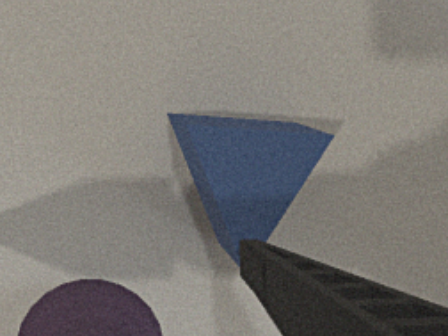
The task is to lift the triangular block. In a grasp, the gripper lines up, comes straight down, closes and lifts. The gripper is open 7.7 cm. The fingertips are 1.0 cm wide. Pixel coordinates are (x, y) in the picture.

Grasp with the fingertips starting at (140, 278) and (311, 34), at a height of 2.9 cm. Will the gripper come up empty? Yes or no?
Yes
